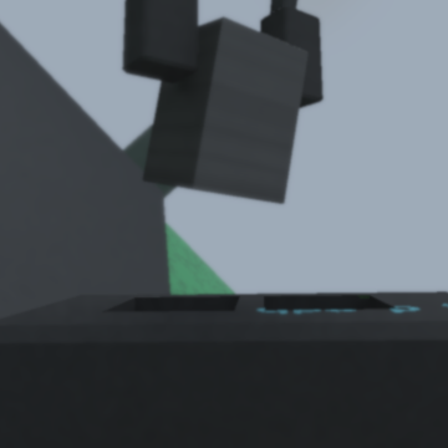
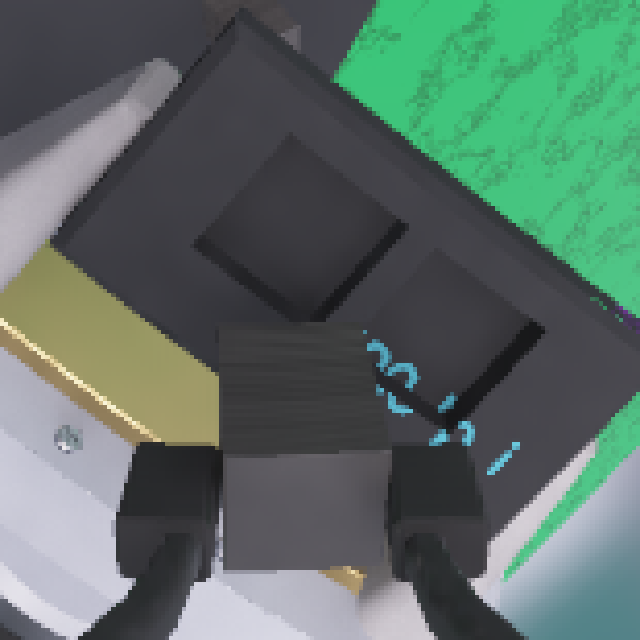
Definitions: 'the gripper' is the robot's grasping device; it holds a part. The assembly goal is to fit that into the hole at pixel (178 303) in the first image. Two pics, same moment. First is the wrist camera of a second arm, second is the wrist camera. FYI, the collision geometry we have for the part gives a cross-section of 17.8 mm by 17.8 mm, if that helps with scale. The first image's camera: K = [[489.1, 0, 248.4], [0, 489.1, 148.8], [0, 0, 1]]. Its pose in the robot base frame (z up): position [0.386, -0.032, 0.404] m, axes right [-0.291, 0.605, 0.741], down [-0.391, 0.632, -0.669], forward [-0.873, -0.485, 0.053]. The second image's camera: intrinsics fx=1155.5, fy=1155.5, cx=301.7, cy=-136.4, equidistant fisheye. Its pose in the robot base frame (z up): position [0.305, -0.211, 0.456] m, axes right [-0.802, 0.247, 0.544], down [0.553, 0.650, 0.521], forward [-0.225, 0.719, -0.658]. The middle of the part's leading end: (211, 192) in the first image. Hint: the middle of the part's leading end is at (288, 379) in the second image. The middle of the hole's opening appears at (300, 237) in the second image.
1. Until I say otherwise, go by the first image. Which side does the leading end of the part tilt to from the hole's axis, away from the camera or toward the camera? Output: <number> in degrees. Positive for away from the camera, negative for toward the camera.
6

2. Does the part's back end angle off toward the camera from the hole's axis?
yes

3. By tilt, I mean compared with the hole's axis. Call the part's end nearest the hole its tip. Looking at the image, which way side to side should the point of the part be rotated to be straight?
Right

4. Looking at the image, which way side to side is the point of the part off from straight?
Left

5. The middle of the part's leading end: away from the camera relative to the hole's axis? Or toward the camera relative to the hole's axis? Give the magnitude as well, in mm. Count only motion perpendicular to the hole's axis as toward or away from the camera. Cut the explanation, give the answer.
toward, 11.9 mm
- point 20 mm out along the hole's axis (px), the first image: (180, 195)
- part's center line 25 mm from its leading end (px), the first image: (235, 51)
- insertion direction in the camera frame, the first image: [0.01, 0.98, -0.19]
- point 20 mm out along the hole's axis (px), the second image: (300, 288)
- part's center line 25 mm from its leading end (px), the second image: (304, 507)
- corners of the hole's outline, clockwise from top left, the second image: (289, 132), (410, 226), (310, 336), (191, 246)
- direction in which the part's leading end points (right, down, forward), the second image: [-0.08, -0.18, 0.98]
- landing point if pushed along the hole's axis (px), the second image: (289, 322)
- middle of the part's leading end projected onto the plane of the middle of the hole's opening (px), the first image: (211, 311)

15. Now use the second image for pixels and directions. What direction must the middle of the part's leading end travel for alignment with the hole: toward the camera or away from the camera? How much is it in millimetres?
toward, 13.1 mm

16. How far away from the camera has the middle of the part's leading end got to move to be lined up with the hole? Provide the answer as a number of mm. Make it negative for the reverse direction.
-13.1
